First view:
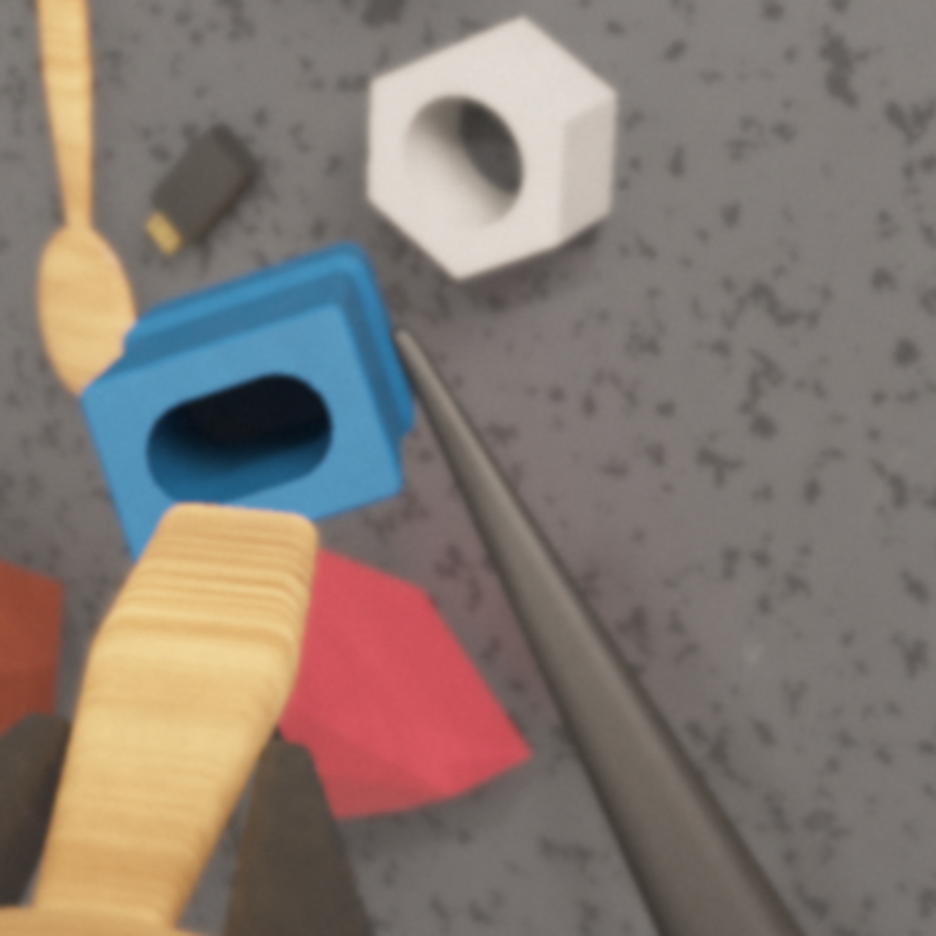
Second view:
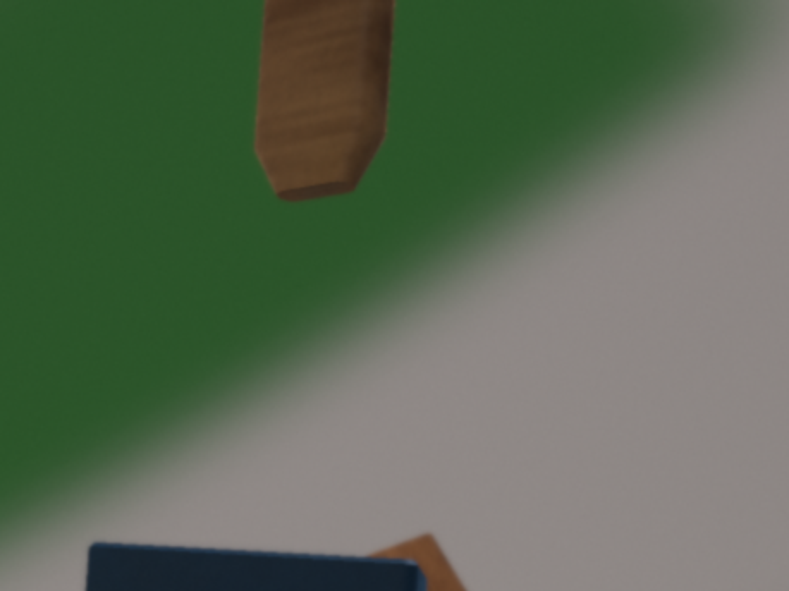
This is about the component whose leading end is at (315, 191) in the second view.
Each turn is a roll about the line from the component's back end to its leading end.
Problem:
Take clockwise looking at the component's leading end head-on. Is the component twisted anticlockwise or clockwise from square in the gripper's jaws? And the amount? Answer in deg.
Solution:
0°

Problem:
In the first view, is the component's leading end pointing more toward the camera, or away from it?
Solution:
away

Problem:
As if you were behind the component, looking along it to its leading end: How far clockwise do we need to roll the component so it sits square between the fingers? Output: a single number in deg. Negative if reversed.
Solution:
0
